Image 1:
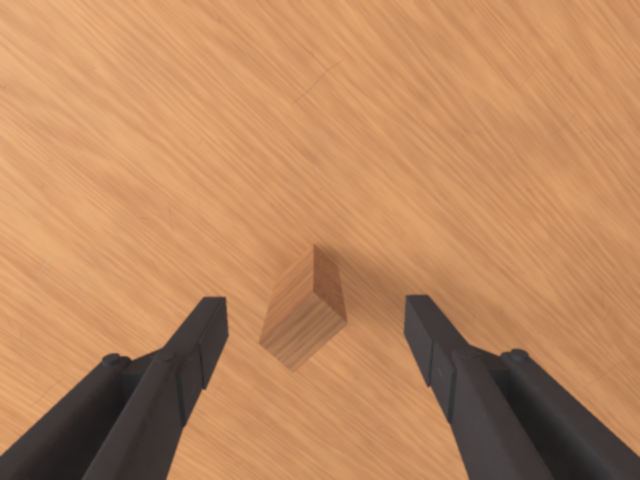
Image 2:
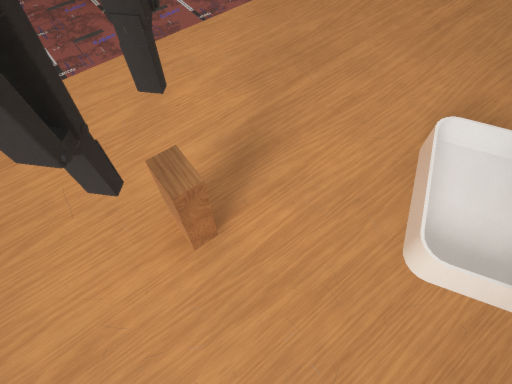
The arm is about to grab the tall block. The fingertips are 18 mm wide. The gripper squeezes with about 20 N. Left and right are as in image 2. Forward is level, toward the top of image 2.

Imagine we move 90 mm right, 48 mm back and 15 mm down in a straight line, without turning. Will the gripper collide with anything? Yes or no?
No
